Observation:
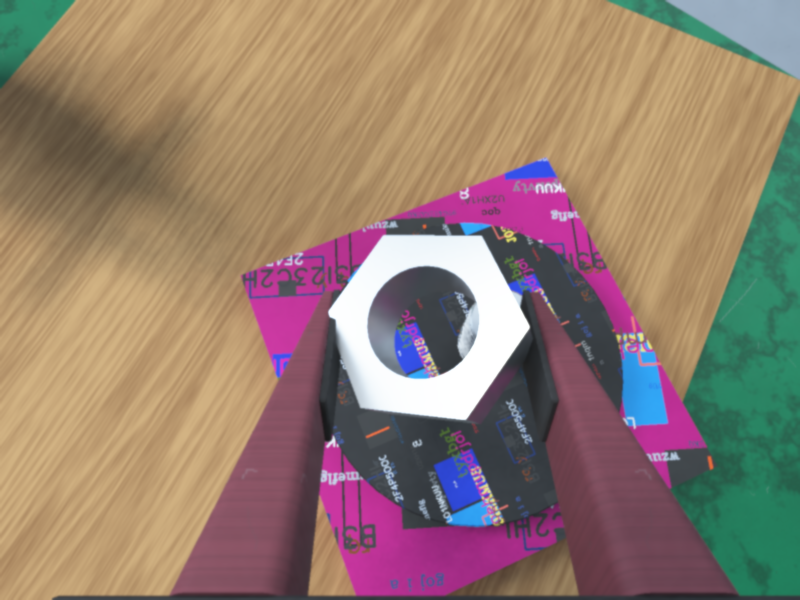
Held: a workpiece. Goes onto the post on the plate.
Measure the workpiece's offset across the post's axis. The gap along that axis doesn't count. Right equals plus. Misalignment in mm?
-25.4 mm
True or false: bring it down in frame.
False
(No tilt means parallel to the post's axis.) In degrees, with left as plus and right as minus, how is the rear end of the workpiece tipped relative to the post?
+16.9°
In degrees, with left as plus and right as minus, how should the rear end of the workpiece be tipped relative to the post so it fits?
-16.9°
